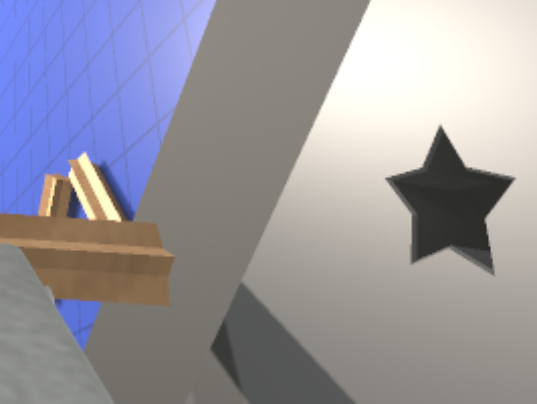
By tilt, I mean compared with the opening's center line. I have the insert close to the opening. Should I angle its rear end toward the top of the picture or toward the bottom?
Top
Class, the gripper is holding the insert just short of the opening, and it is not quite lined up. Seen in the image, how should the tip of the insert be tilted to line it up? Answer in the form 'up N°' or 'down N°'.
down 5°
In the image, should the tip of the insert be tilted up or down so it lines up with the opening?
down
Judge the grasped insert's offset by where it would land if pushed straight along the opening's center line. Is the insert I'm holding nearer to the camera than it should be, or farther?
It's farther than it should be.
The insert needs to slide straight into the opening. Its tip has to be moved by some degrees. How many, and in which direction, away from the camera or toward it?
4 degrees, away from the camera.
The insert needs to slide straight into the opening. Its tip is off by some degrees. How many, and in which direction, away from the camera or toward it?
4 degrees, toward the camera.
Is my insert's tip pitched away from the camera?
No.
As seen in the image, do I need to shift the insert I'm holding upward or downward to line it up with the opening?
upward
